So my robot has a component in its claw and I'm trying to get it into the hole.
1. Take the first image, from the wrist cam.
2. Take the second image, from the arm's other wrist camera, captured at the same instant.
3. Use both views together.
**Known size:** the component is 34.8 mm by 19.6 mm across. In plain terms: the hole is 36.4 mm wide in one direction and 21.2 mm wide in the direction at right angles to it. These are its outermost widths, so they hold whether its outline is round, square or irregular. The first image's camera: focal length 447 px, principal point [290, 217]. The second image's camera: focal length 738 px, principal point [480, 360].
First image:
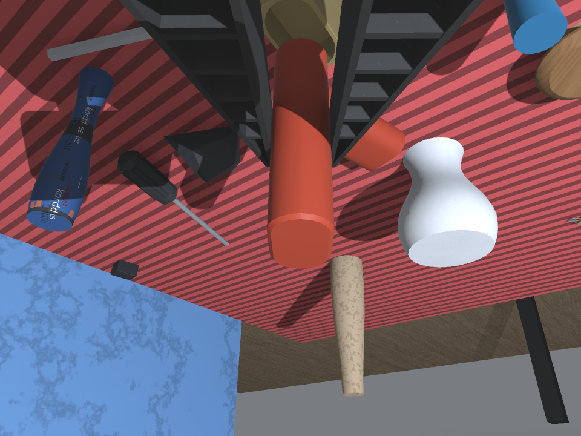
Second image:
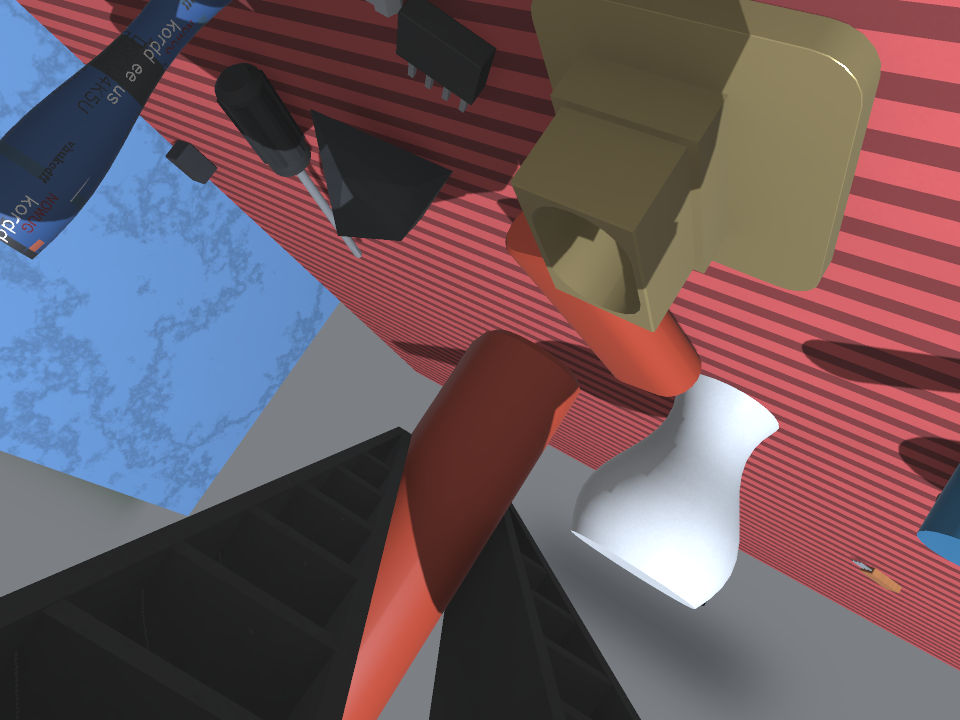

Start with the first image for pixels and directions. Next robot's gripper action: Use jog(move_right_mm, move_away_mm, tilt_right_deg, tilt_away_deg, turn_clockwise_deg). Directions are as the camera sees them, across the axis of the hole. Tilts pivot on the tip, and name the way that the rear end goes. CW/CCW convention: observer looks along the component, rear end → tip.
jog(0.0, 0.0, 0, 0, -32)
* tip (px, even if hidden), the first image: [300, 74]
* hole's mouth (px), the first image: [301, 36]
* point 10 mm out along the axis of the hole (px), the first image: [301, 52]
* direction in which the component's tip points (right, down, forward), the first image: [0.01, -0.86, 0.51]
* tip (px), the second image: [525, 361]
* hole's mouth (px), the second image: [587, 264]
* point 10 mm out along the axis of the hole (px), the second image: [560, 306]
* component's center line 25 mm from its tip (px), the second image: [452, 475]
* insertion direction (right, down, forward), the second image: [0.54, -0.82, 0.18]
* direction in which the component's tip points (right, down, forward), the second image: [0.54, -0.82, 0.18]
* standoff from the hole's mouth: 22.6 mm
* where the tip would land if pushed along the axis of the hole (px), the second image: [587, 264]
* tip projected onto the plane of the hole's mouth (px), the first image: [301, 36]
